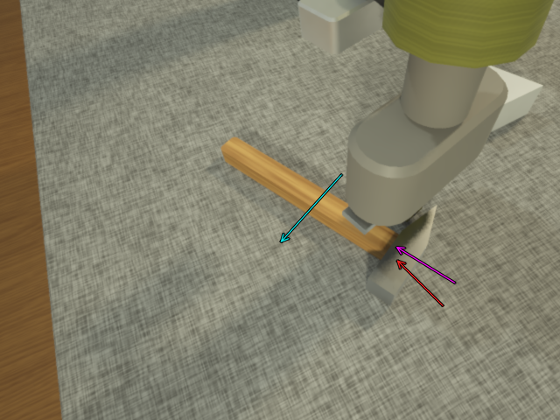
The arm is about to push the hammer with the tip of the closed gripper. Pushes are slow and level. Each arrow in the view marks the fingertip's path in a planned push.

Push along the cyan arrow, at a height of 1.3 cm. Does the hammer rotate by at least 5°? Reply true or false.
true
